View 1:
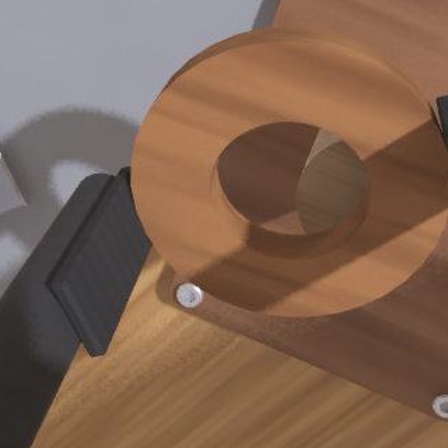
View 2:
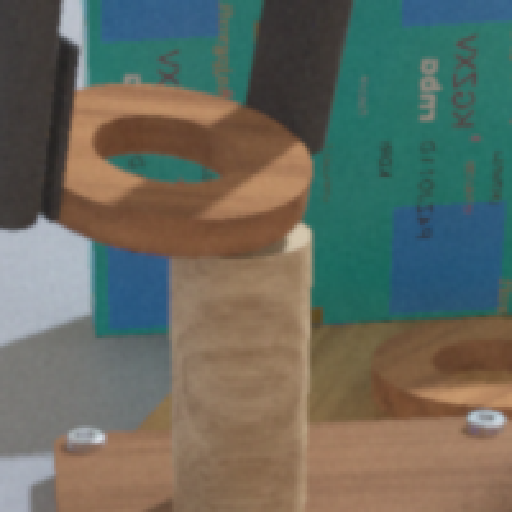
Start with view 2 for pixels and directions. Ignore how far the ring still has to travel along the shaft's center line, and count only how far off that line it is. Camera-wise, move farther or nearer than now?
Nearer
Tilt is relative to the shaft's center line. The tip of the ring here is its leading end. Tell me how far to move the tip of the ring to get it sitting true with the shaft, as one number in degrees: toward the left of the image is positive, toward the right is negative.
-9°
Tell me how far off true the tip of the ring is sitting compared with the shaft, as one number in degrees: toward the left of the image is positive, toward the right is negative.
9°
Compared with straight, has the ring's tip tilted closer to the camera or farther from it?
Farther from the camera.
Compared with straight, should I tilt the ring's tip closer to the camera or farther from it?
Closer to the camera.
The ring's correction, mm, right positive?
12 mm
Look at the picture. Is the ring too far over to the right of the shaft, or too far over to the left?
left
